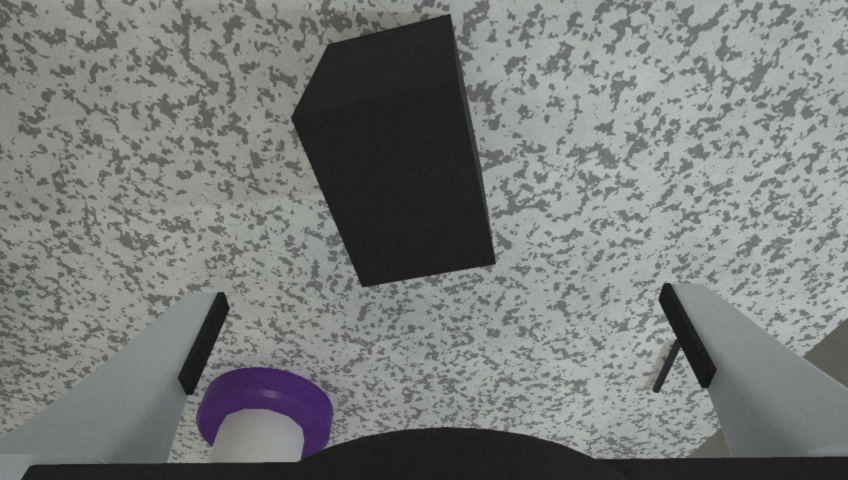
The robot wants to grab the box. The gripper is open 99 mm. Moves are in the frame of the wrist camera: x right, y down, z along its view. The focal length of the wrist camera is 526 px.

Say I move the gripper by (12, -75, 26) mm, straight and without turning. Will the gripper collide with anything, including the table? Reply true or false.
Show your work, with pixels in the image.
Path of the gripper's tip: (441, 295) to (481, 15)
Height above the table: 135 mm to 68 mm
Nothing is in the way.
Answer: false

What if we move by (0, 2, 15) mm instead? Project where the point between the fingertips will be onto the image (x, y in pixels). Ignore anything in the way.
(439, 297)

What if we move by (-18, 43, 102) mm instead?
(390, 371)
